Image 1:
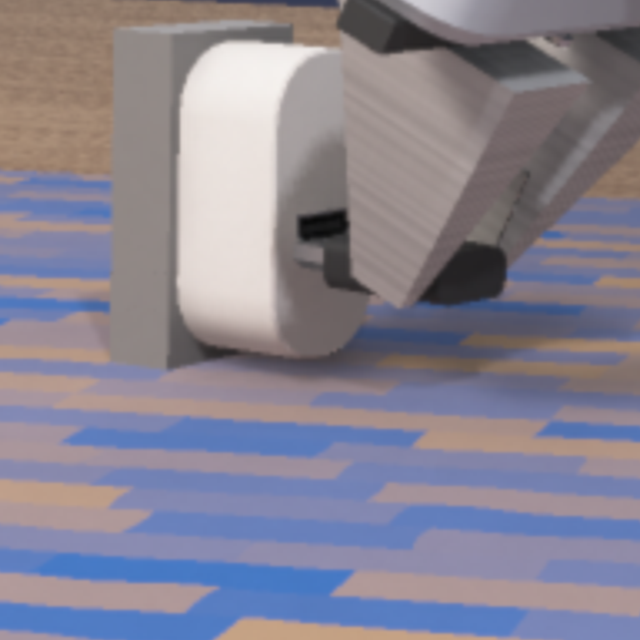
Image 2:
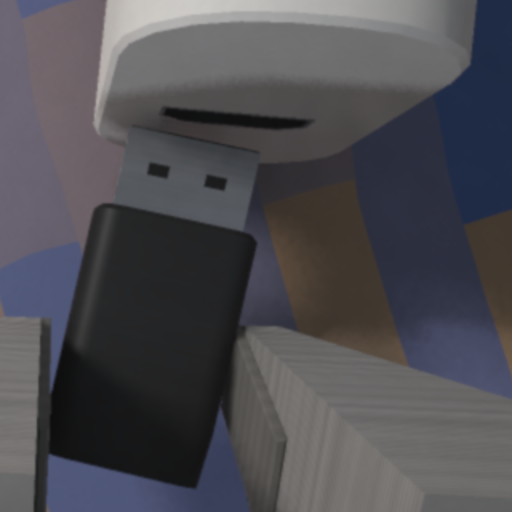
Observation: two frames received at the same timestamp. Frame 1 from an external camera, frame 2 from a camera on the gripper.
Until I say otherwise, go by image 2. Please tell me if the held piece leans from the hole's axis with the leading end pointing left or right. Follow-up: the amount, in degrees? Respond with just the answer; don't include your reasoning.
right, 7 deg

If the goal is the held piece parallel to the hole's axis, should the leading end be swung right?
no

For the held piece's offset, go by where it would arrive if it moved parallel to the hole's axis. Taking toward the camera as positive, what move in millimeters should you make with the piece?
3.2 mm

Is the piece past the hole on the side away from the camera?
Yes
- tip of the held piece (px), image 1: (320, 251)
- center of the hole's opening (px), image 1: (324, 227)
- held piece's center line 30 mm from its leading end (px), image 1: (445, 271)
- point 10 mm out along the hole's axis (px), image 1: (369, 232)
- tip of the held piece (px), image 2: (192, 141)
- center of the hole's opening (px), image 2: (233, 119)
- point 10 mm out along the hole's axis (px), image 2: (223, 214)
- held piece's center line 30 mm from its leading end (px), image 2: (130, 410)
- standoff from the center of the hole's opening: 1.9 mm
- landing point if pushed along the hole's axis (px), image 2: (194, 124)
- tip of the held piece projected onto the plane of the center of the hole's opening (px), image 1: (311, 250)

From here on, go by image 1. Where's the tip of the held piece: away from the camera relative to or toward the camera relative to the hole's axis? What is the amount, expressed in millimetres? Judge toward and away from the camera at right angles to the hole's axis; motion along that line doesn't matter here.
toward, 2.7 mm

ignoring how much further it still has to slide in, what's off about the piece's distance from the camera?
it's too close
